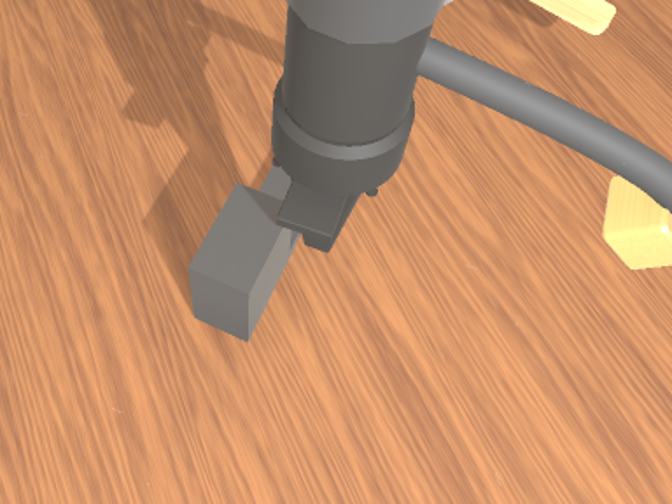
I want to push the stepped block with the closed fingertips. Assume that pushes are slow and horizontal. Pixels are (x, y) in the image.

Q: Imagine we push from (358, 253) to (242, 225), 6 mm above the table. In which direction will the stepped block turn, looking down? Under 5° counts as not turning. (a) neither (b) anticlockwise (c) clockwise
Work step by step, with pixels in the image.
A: In the image, it goes mostly left.
The center of mass is at (251, 249). Projected to the push's height, it's at (251, 267).
The push's line passes above the center of mass.
Pushing left, above the center of mass, turns it counterclockwise.
Answer: b
